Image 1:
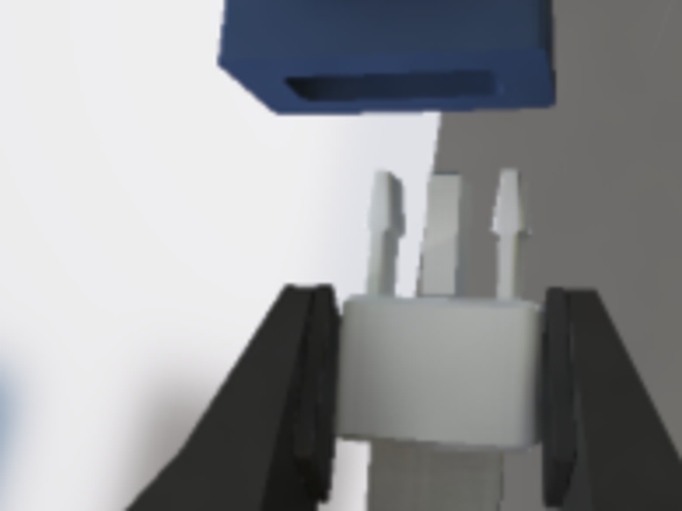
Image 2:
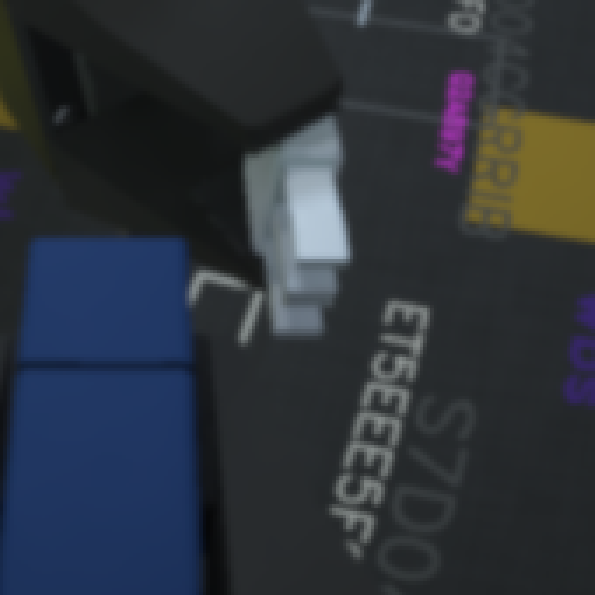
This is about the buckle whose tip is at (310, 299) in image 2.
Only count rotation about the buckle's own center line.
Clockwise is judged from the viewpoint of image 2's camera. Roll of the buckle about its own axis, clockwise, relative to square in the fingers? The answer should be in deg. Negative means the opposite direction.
11.6
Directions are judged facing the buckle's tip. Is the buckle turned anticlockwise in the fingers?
No
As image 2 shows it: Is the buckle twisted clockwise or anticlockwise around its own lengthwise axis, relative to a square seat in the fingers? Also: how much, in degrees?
11.6 degrees clockwise
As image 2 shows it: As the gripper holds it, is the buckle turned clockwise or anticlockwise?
Clockwise
